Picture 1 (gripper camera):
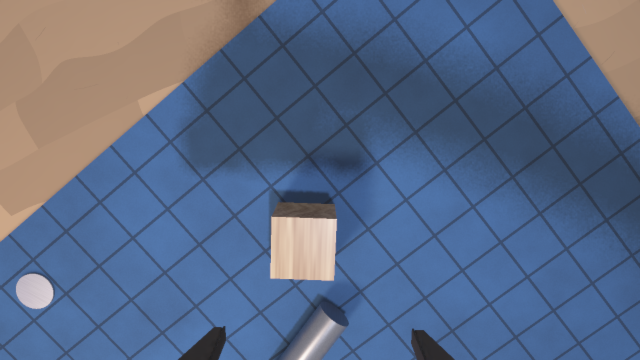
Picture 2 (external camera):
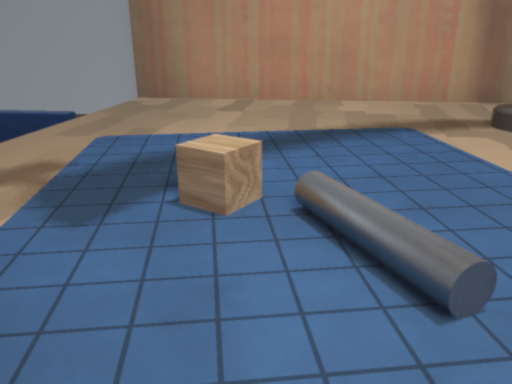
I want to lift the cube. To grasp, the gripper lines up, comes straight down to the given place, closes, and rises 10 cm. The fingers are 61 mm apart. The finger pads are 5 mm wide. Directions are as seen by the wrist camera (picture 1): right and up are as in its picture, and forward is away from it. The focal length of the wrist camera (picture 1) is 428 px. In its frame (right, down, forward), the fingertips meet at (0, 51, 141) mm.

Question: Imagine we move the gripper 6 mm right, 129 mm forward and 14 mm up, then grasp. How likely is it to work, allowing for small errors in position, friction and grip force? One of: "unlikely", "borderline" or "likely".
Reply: unlikely
